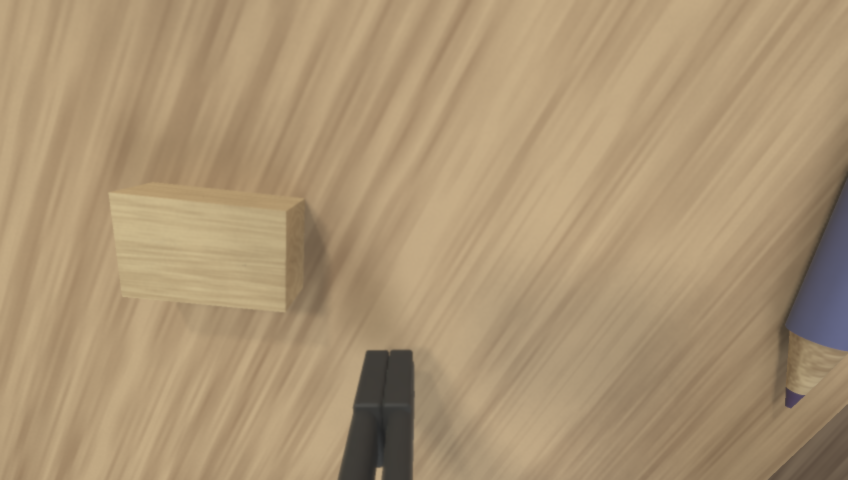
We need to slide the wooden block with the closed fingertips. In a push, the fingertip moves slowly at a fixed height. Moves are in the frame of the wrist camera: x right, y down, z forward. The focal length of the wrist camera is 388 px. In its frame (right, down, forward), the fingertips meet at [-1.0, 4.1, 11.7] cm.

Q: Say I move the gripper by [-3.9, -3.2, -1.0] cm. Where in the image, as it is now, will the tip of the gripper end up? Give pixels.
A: [245, 272]

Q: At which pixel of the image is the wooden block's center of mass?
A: [217, 245]

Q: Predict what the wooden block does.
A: It slides along with almost no turn.

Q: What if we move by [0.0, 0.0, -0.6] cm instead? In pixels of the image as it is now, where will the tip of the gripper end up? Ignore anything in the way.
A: [388, 384]

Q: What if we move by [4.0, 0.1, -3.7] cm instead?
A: [569, 447]
